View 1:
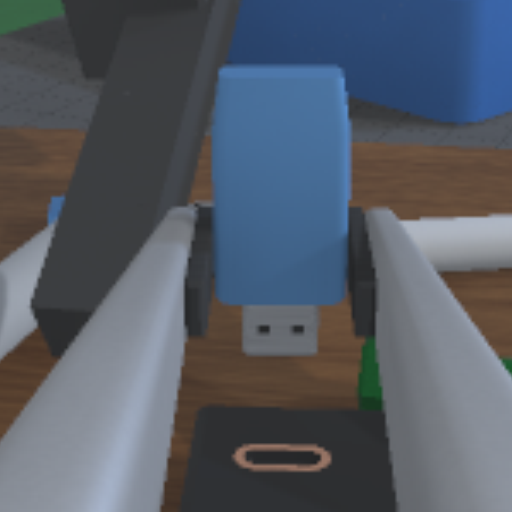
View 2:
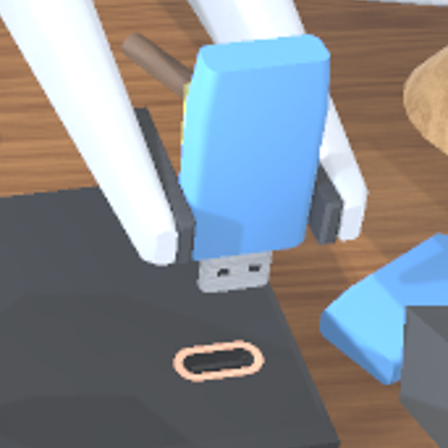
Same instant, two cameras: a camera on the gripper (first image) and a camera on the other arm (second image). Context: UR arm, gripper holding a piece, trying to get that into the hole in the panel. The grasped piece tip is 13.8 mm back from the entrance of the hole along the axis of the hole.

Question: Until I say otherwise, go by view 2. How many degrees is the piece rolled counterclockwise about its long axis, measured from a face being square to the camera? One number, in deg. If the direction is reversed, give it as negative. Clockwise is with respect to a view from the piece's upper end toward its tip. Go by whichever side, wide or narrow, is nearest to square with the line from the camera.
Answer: 23

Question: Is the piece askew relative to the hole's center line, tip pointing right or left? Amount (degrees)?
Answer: 1 degree left

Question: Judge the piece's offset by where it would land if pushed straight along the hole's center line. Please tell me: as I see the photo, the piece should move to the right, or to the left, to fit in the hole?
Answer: To the left

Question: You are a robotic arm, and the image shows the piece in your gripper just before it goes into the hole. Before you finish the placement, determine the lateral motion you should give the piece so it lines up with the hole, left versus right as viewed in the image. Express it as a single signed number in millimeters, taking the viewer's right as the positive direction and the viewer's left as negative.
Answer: -0.7 mm

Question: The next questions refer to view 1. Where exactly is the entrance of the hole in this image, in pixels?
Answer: (282, 457)

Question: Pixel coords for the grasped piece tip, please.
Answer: (280, 351)

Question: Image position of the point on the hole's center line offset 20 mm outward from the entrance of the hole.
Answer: (285, 304)

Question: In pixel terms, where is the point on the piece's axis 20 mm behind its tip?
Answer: (280, 182)

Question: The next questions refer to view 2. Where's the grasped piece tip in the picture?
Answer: (232, 283)

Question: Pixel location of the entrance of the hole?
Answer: (218, 361)

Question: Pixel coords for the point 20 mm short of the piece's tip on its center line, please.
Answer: (251, 147)

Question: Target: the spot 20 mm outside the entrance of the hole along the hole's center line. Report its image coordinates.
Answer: (231, 240)

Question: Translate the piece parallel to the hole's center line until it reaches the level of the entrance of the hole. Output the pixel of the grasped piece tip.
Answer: (223, 363)

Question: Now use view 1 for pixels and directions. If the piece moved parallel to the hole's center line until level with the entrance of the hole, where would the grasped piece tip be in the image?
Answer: (278, 454)

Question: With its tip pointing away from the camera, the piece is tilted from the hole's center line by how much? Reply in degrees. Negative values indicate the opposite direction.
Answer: -1
